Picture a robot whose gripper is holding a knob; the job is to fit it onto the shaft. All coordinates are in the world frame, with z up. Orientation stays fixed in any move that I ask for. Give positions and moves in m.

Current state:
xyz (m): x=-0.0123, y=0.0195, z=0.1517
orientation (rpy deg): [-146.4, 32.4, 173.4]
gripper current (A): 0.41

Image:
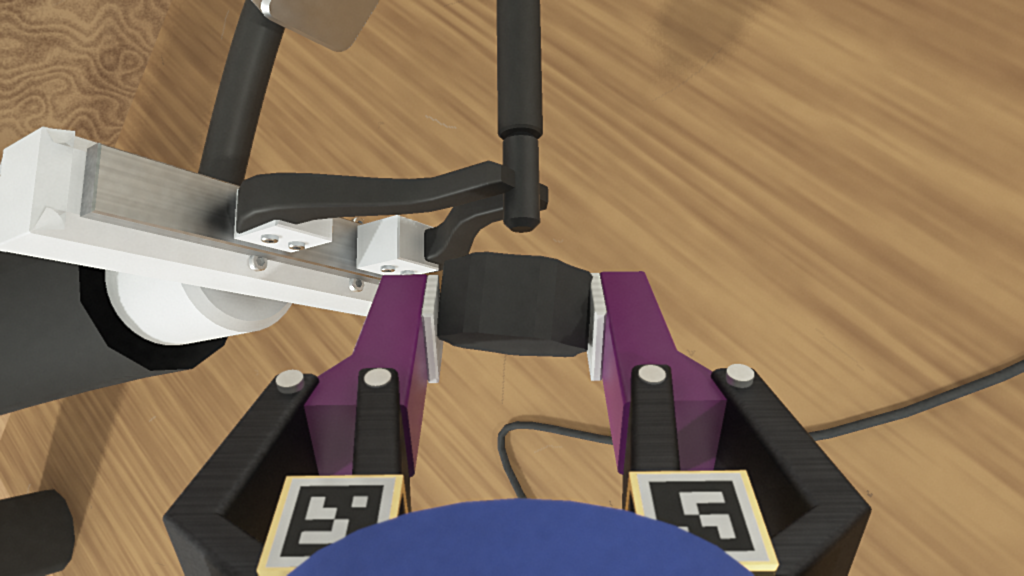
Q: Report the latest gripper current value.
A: 0.41 A
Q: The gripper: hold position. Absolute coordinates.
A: x=-0.0123, y=0.0195, z=0.1517
